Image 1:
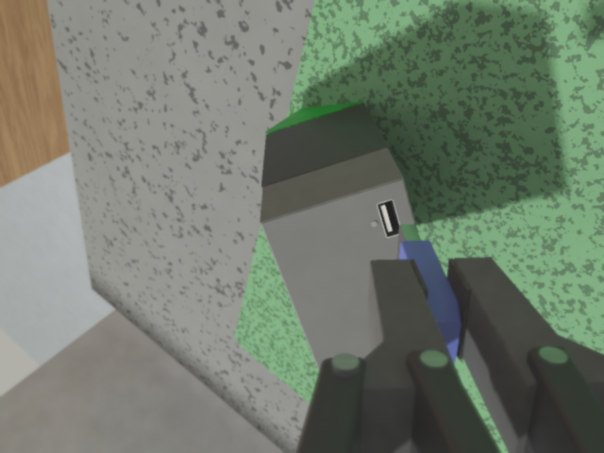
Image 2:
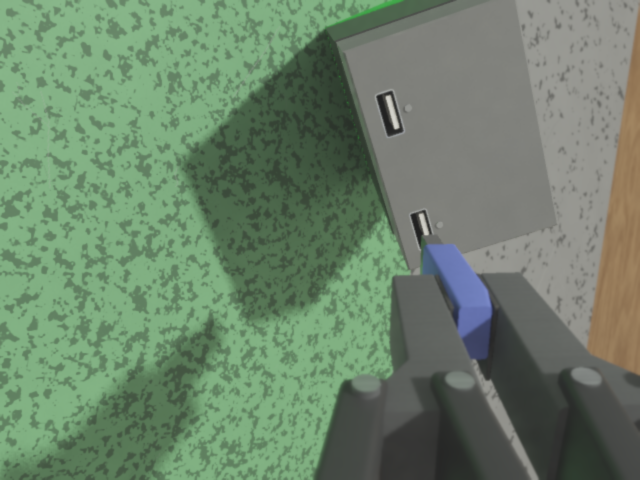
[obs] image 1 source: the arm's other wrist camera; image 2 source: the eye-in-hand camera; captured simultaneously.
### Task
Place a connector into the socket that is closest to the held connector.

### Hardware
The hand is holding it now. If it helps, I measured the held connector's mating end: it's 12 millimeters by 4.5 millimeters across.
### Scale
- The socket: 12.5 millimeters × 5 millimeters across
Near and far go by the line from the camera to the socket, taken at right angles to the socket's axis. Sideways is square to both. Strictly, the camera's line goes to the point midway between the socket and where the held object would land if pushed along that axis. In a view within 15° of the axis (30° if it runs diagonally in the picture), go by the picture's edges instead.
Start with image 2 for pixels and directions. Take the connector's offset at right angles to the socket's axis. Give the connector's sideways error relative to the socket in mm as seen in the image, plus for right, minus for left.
-2 mm
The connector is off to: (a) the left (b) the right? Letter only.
a
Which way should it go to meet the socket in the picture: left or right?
Right
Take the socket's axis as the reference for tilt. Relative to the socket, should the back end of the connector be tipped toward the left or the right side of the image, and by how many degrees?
Toward the left side, 2 degrees
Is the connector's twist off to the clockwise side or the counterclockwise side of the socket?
clockwise
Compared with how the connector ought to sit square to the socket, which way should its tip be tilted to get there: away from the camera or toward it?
Toward it
